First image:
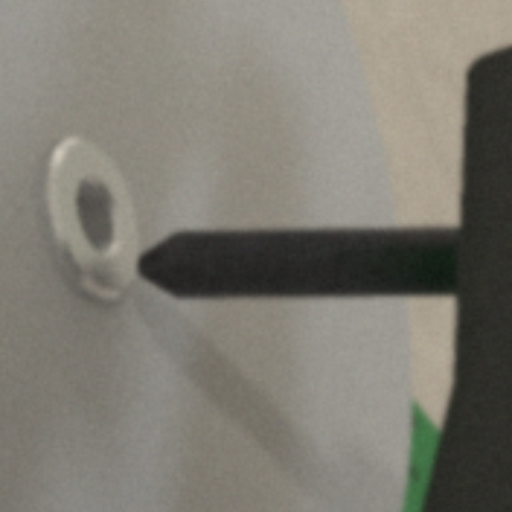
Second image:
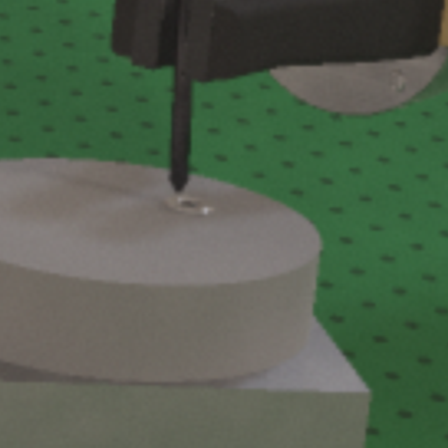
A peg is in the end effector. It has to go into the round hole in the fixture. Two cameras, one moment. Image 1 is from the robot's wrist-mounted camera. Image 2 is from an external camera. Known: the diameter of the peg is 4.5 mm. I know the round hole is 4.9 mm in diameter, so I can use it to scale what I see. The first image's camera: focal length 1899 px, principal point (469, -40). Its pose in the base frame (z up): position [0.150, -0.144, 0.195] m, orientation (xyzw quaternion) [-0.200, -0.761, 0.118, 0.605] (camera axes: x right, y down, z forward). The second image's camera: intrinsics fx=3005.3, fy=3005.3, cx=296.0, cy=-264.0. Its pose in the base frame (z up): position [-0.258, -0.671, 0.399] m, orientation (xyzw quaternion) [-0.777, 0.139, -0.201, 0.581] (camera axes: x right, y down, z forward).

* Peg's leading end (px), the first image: (142, 265)
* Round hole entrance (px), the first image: (99, 215)
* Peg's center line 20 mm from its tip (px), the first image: (428, 261)
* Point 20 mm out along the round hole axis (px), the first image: (372, 132)
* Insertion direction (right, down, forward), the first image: [-0.92, 0.30, 0.26]
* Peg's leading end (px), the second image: (178, 192)
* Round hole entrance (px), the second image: (189, 203)
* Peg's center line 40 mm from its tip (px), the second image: (186, 9)
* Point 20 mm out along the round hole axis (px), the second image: (199, 114)
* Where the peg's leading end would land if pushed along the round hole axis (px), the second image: (177, 197)
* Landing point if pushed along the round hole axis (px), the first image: (126, 270)

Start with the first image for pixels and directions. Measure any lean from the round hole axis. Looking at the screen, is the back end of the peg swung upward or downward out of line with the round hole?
downward

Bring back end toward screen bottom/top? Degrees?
Toward screen top, 14°

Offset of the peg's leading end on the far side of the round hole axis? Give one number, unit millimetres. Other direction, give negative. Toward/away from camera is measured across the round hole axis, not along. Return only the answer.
1.6

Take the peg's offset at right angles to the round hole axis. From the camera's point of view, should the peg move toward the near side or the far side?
Toward the near side.

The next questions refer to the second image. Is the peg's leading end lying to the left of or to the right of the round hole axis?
Left

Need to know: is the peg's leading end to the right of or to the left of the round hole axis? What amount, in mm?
Left, 2.7 mm
